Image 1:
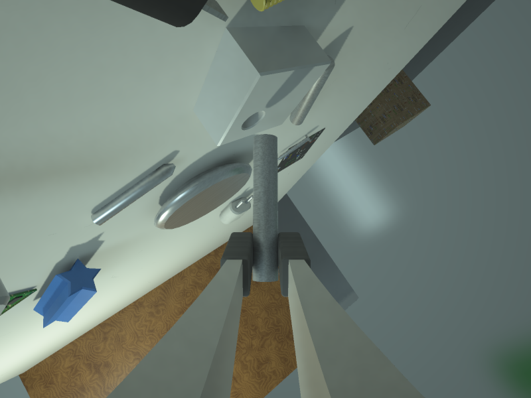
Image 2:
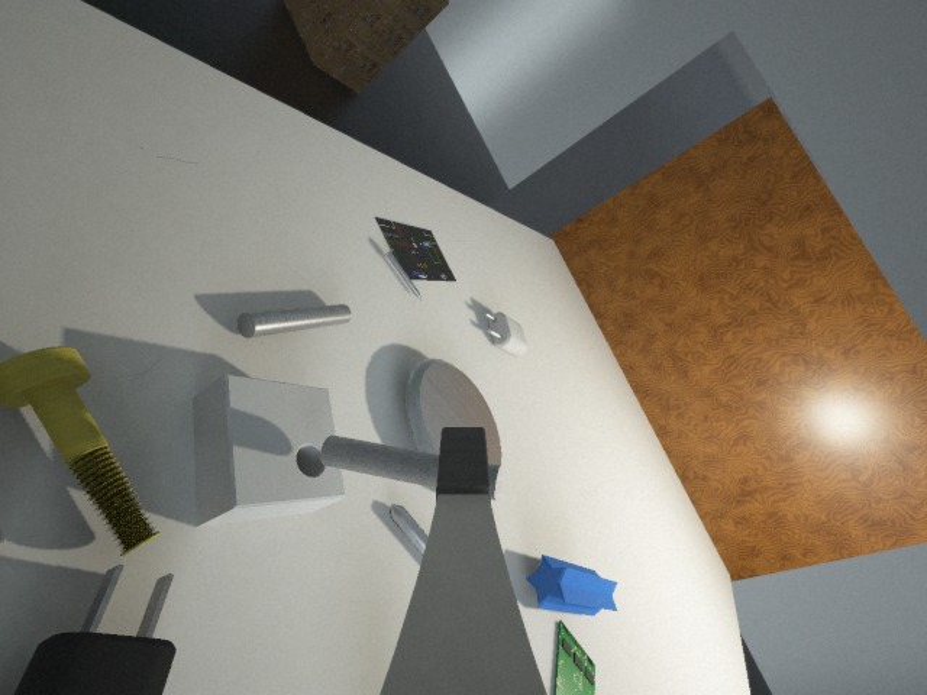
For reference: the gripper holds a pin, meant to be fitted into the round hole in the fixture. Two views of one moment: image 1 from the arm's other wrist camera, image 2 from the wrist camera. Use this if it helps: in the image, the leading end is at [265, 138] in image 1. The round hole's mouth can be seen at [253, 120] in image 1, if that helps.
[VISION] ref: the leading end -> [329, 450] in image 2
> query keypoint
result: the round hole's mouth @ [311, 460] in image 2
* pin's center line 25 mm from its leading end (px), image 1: [265, 192]
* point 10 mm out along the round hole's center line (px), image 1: [265, 138]
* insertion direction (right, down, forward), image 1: [-0.56, -0.82, 0.12]
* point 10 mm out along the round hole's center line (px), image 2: [328, 450]
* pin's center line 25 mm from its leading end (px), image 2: [392, 462]
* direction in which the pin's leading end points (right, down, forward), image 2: [-0.95, -0.10, 0.28]
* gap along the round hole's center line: 9.9 mm
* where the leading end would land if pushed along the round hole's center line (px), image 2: [311, 459]
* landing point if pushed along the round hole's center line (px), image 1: [253, 121]
